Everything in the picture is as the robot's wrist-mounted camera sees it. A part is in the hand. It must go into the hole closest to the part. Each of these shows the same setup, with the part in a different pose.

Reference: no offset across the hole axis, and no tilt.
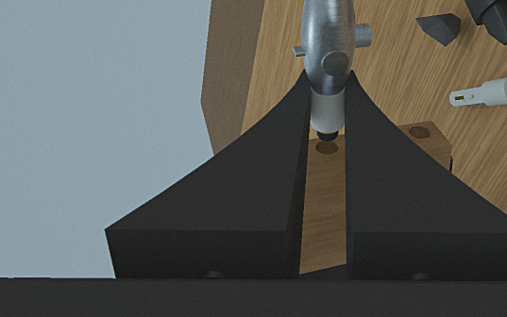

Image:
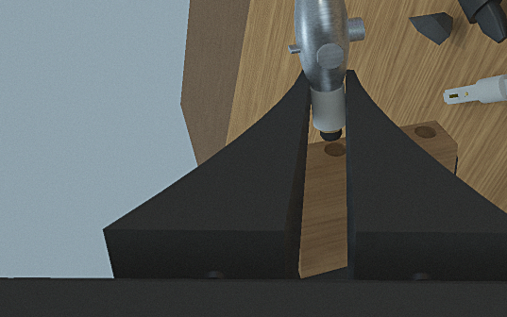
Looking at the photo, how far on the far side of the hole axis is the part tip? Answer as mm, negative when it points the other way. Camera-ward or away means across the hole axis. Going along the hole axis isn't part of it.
-2.0
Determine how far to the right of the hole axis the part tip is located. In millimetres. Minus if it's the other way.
-1.6
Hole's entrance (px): (335, 148)
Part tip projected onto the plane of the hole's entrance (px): (331, 152)

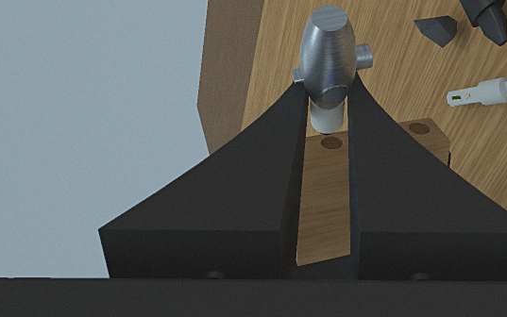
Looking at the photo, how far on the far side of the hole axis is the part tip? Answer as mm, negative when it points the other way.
-1.1
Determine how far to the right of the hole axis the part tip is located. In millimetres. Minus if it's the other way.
-2.0
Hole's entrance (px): (332, 142)
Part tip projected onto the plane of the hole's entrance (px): (326, 143)

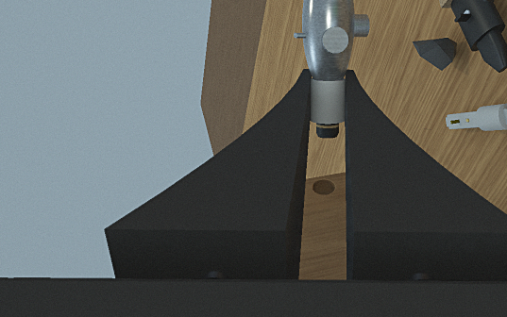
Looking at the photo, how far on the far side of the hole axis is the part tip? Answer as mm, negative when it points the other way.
-3.9
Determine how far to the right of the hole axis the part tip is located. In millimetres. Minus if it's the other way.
1.1
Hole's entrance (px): (323, 186)
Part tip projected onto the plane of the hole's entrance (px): (326, 194)

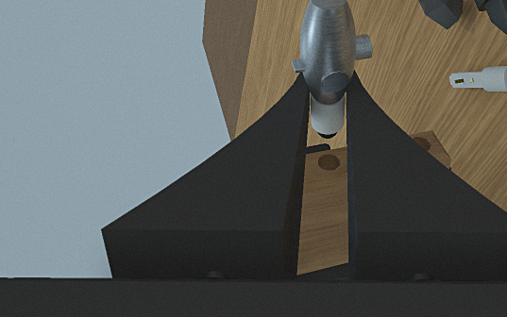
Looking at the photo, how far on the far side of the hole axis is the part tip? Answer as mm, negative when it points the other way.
4.4
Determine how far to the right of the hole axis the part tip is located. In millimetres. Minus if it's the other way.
-0.8
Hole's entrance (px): (329, 161)
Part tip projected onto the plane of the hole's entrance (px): (327, 153)

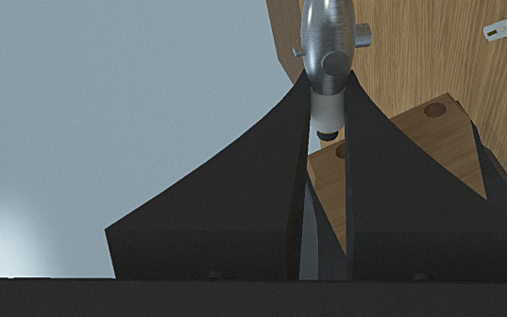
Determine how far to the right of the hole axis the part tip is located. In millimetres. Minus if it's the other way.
-4.4
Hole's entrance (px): (346, 149)
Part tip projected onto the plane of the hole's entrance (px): (335, 153)

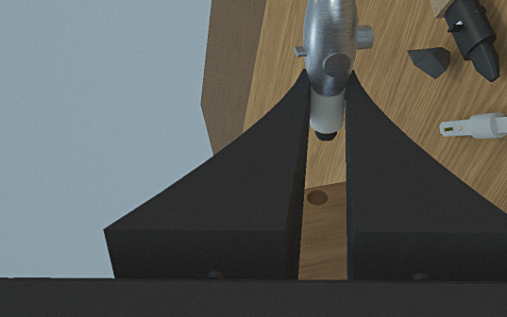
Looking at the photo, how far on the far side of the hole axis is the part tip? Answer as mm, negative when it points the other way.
-2.5
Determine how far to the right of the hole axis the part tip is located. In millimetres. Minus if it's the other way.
2.8
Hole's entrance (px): (317, 197)
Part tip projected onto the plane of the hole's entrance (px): (325, 201)

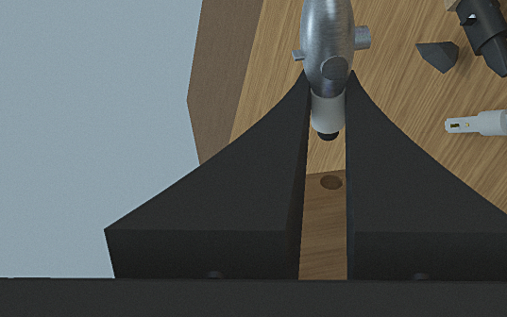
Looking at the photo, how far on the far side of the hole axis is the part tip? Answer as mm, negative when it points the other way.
3.0
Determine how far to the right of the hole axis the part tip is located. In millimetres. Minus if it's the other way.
-2.5
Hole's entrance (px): (331, 181)
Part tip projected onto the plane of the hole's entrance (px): (325, 175)
